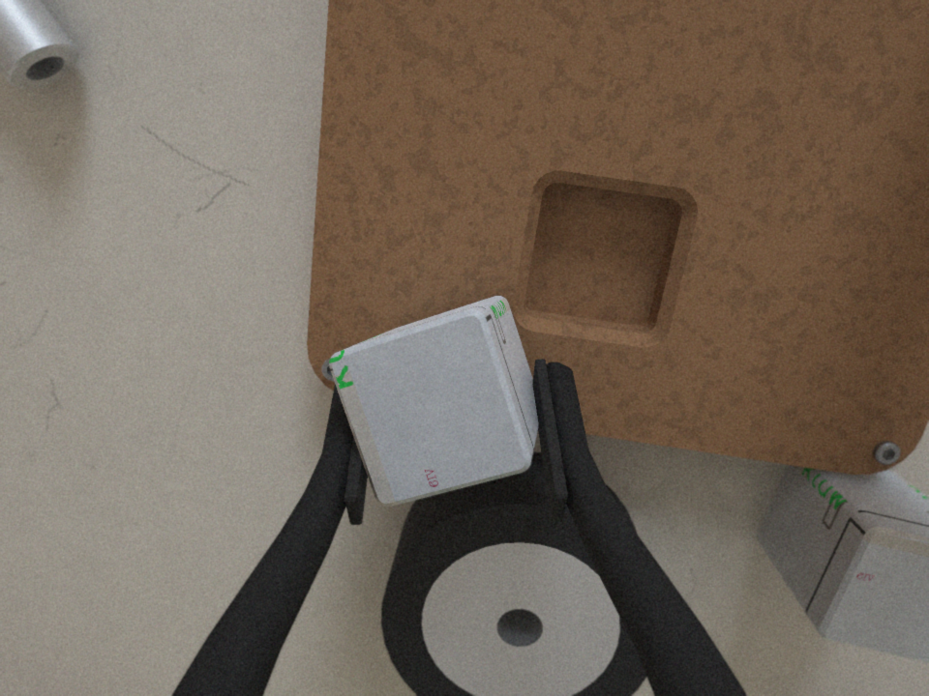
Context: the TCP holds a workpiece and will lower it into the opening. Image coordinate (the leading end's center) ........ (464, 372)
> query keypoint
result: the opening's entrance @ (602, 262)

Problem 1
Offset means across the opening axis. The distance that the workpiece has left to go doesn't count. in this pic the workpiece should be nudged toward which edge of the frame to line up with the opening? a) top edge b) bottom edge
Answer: a
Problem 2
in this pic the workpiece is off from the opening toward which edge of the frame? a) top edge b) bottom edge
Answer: b
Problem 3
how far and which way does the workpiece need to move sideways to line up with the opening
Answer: 23.5 mm right
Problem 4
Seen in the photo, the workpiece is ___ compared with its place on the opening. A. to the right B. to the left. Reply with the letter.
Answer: B
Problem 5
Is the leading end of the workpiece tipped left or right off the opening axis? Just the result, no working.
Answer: right
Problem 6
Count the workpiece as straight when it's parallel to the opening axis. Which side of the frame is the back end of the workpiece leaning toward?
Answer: Left
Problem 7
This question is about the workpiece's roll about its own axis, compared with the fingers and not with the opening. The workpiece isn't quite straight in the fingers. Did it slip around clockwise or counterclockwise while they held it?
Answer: It slipped around counterclockwise, 18 degrees.
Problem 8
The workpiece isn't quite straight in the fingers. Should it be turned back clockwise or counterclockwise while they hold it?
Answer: It should be turned back clockwise, 18 degrees.
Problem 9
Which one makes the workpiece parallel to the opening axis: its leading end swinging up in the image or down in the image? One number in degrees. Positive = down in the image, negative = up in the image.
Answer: -8
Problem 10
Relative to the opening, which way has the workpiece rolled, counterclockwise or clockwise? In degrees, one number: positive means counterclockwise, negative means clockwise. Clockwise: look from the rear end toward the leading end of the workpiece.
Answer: 27
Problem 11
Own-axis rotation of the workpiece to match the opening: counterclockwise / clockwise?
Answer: clockwise
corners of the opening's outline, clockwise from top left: (545, 181), (688, 201), (655, 338), (522, 318)
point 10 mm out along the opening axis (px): (611, 272)
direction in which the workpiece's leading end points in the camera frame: [0.17, -0.15, 0.97]
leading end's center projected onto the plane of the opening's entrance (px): (465, 367)
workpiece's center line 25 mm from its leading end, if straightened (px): (453, 431)
